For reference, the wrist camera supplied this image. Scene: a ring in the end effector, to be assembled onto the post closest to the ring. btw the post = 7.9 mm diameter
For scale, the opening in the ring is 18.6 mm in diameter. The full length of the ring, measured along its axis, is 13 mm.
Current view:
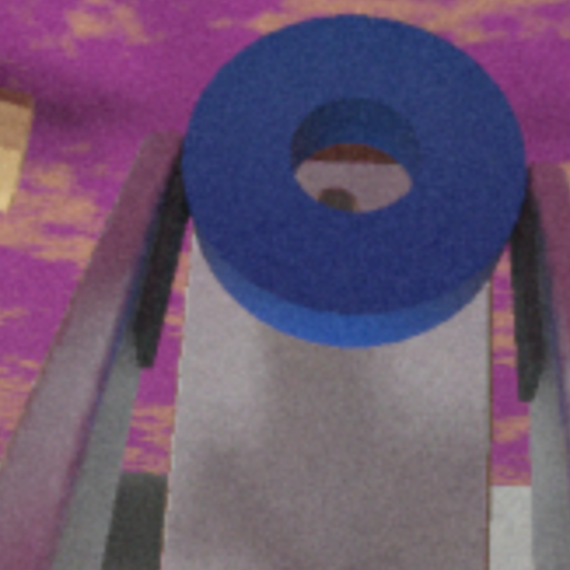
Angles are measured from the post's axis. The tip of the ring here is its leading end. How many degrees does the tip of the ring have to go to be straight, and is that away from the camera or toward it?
4°, away from the camera
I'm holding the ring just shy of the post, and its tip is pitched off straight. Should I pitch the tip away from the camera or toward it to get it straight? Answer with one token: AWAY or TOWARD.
AWAY
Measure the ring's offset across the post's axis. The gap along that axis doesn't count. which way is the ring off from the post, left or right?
right
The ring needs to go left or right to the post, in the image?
Left
